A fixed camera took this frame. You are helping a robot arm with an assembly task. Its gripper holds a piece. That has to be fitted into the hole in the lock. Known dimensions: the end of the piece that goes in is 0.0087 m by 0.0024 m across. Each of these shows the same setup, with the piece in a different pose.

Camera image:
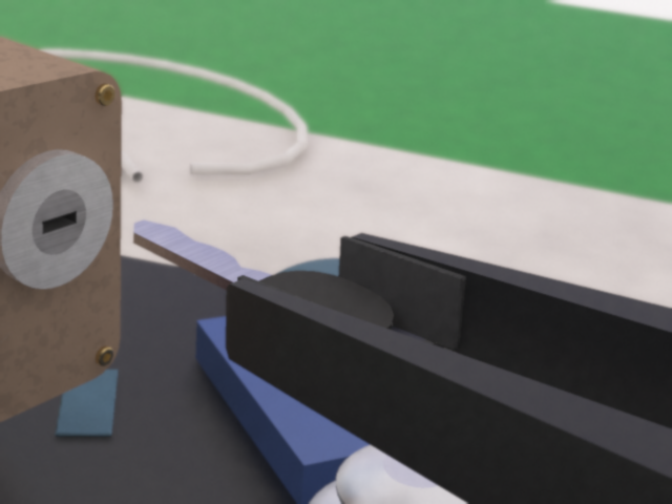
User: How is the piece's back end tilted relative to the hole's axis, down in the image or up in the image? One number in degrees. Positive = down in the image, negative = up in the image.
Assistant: 2
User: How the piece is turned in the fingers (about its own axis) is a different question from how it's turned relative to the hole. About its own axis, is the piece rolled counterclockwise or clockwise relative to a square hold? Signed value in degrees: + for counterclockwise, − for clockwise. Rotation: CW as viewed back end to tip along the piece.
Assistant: 0
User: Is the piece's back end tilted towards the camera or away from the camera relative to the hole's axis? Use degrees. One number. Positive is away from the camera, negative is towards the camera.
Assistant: 4
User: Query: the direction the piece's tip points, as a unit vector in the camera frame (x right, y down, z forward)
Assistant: [-0.79, -0.36, 0.49]

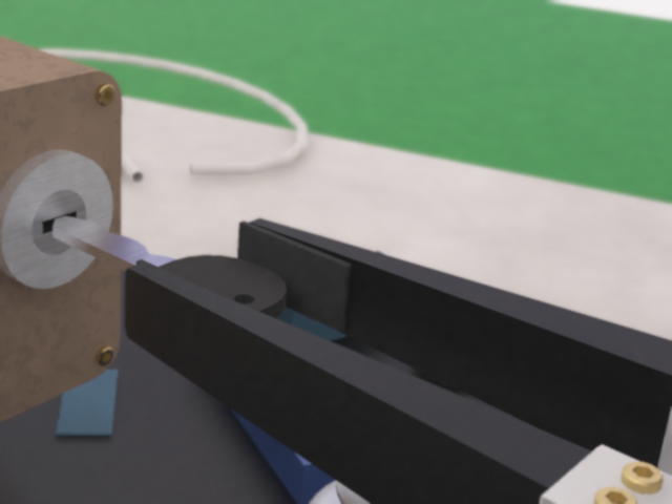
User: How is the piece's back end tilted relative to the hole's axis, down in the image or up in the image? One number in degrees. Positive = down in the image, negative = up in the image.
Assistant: 0
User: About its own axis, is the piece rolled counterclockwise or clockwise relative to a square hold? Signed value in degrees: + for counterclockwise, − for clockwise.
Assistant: 0
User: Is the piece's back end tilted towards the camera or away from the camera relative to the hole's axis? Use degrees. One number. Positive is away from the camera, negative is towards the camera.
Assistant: 0
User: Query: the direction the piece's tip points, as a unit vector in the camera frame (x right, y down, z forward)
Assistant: [-0.78, -0.31, 0.54]

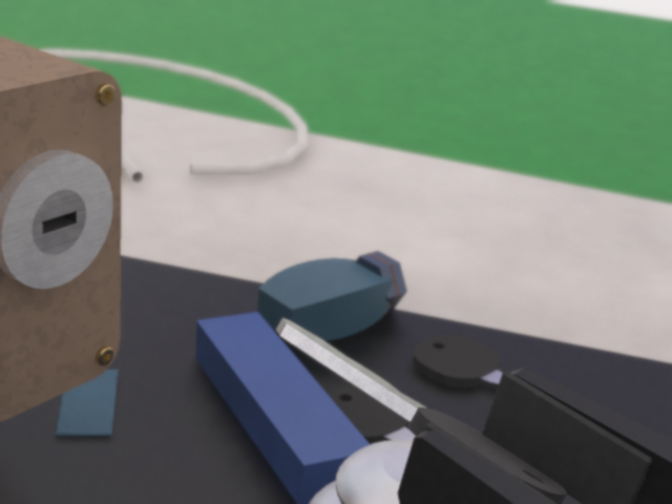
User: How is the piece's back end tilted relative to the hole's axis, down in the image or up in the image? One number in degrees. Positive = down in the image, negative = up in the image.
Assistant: 7
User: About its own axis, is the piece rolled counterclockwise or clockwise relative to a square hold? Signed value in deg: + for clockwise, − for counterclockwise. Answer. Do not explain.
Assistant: 31
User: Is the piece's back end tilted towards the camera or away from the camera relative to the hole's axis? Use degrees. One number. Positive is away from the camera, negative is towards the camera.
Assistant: 5
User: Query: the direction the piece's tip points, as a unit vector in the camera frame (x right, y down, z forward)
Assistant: [-0.76, -0.45, 0.48]

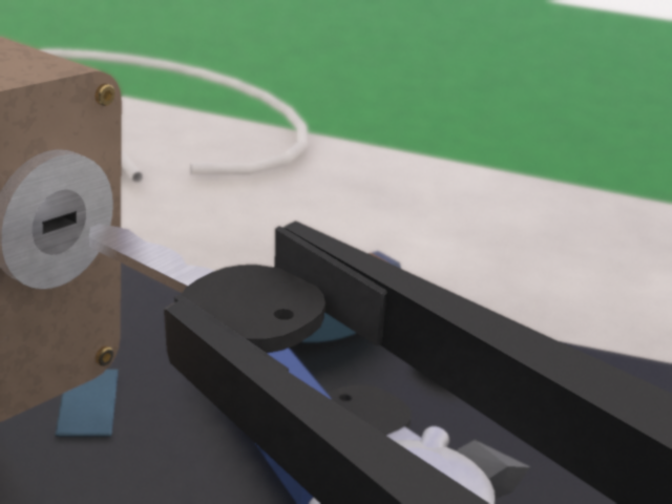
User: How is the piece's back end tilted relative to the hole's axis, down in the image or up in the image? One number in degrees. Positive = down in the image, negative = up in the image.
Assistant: 1
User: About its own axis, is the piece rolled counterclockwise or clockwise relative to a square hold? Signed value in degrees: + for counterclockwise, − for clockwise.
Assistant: -10
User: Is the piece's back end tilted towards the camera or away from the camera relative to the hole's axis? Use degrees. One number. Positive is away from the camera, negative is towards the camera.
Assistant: 1
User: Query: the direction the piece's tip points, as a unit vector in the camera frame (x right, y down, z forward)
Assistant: [-0.78, -0.34, 0.52]
